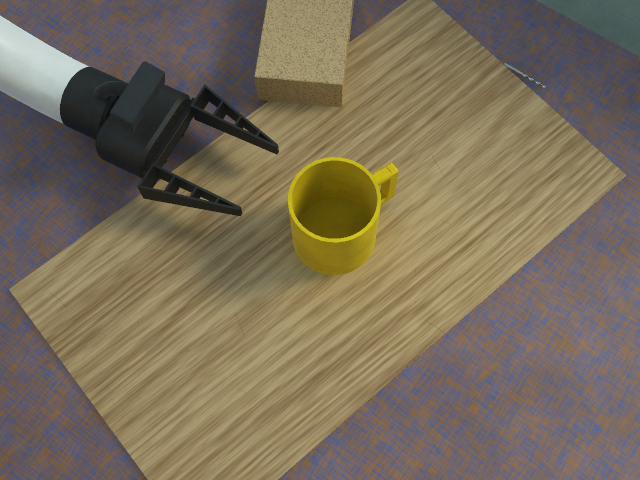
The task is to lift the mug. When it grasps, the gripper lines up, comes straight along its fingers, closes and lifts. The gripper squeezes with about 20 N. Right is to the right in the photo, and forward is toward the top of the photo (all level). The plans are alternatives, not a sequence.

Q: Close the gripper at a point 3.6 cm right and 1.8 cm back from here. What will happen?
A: The fingers miss it, and close on air.

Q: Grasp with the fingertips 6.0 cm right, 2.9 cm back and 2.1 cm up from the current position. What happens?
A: A finger hits the mug on the way in.
